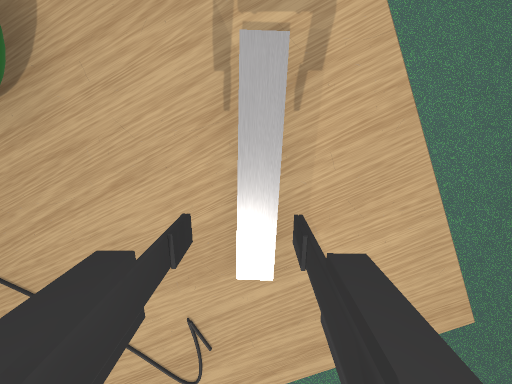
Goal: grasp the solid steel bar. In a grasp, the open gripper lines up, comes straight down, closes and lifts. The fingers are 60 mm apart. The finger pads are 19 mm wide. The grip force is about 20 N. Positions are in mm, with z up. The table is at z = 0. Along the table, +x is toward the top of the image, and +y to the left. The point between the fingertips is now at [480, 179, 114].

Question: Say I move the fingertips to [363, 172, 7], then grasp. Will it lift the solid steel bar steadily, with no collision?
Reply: No

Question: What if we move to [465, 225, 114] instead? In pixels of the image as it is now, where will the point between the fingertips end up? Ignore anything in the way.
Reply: [167, 250]

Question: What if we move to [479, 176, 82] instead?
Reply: [249, 211]

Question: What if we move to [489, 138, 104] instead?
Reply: [309, 208]

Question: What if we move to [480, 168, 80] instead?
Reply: [260, 209]

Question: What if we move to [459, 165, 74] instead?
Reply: [263, 231]

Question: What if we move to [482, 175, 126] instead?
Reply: [248, 234]

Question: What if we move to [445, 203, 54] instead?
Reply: [221, 235]

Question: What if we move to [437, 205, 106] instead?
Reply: [206, 280]
